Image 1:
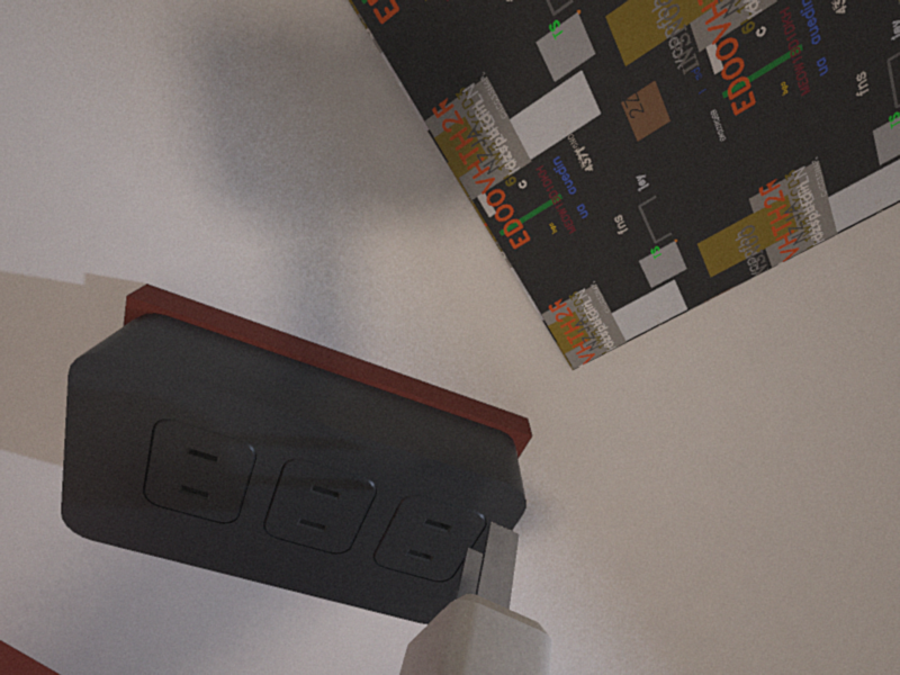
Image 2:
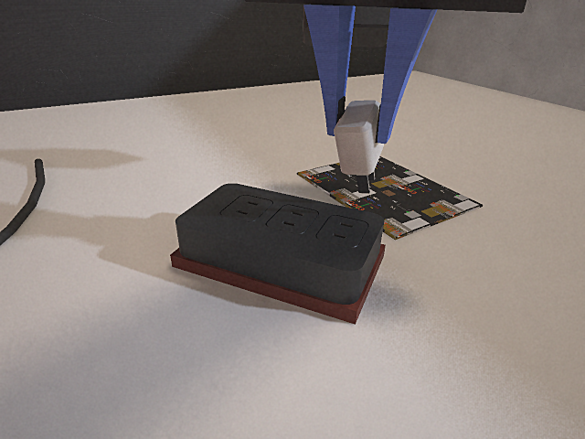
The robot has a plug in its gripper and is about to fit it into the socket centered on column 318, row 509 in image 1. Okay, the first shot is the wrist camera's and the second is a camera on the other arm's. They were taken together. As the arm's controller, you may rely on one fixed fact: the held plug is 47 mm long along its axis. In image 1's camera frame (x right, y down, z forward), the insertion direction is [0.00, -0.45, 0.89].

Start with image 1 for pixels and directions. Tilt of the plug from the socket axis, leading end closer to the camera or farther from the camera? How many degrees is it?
closer, 12°

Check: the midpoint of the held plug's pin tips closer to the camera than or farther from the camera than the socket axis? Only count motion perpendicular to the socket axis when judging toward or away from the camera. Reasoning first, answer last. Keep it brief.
Image 1: leading end at x=491, y=541, socket at x=318, y=509
Image 2: leading end at x=367, y=186, socket at x=293, y=218
Let g be the gap along the axis, d the offset away from image 1's camera, and s the offset to the right in image 1
s ≈ 41.0 mm
In image 1 it looks -2.2 mm out along the axis: 0.76 g + 0.64 d - 0.14 s = -2.2
In image 2 it looks 19.6 mm out along the axis: 0.86 g - 0.5 d - 0.07 s = 19.6
Solving: g = 17.4 mm, d = -15.1 mm
=> closer

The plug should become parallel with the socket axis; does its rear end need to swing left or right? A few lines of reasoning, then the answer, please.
Leading end at x=491, y=541
20 mm back along its center line: x=473, y=644
If it were straight, that would be at x=501, y=638
The difference has a component of 23.9 px left
At about 5.56 px/mm, that's 23.9 / 5.56 = 4.3 mm
Its rear end leans asin(4.3 / 20) = 12° that way, so its leading end points right
=> right
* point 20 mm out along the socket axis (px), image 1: x=295, y=581
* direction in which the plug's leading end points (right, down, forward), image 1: [0.24, -0.58, 0.78]
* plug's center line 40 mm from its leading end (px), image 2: x=358, y=124
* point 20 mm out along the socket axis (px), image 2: x=293, y=187
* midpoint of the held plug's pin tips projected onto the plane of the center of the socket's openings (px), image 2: x=363, y=212
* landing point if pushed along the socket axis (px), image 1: x=485, y=482

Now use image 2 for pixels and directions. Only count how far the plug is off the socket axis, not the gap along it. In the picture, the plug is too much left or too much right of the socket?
Too much right

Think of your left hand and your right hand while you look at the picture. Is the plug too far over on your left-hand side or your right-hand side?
It's too far over on the right-hand side.

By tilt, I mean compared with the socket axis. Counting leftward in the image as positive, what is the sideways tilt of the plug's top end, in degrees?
13°

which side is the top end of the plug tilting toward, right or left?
left
